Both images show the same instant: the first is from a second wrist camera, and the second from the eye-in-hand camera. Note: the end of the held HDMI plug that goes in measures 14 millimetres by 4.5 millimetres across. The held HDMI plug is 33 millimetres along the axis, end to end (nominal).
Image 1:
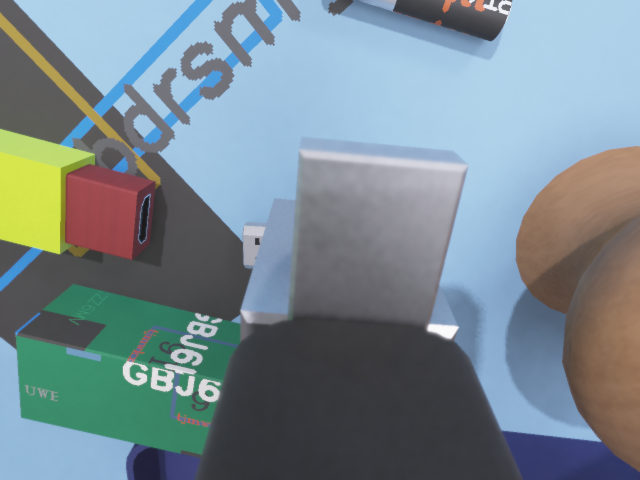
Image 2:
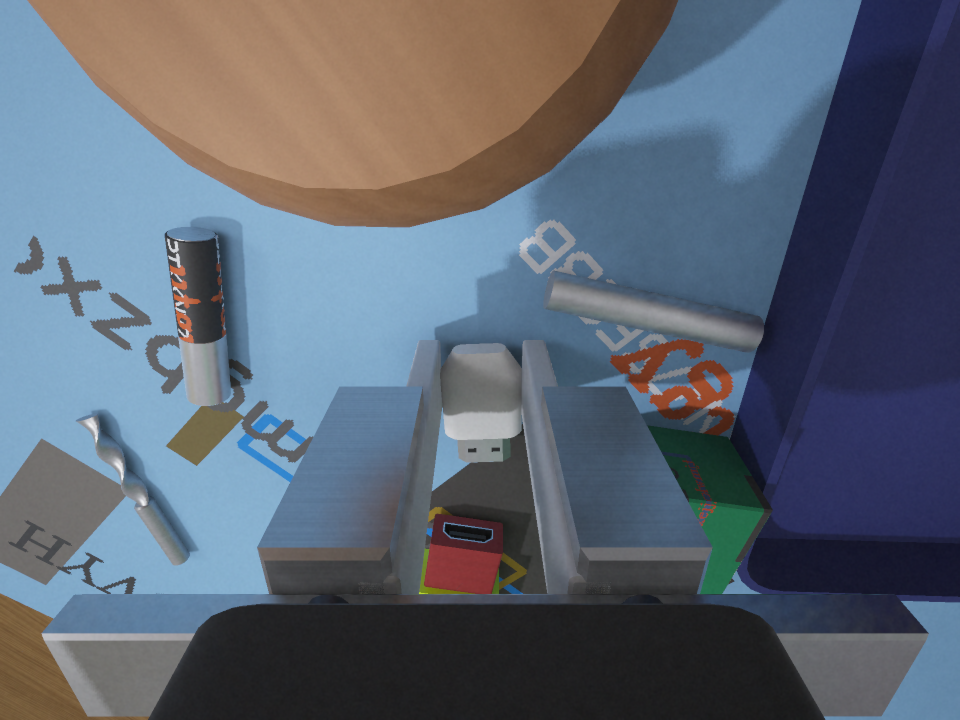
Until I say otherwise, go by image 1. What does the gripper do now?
Tilt the held HDMI plug's tail end 10.7° down in the image and 4.6° away from the camera, pivoting on its leading end. Turn it 2.1° clockwise, as seen from its tail end. Then push it straight in.
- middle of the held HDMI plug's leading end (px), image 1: (244, 246)
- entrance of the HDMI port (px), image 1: (143, 220)
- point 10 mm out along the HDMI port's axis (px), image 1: (177, 229)
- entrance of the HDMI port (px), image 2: (468, 533)
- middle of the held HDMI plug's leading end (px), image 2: (484, 457)
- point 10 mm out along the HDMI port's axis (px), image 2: (473, 509)
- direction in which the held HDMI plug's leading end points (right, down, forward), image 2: [0.04, 0.88, 0.48]
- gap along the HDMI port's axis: 30.1 mm
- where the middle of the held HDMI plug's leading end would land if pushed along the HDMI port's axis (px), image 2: (468, 533)
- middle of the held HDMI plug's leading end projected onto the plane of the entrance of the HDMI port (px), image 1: (143, 220)

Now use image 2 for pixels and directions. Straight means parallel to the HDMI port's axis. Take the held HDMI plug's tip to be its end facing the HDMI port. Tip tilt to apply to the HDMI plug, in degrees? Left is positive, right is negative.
+11.7°

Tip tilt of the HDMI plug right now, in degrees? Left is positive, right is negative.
-11.7°
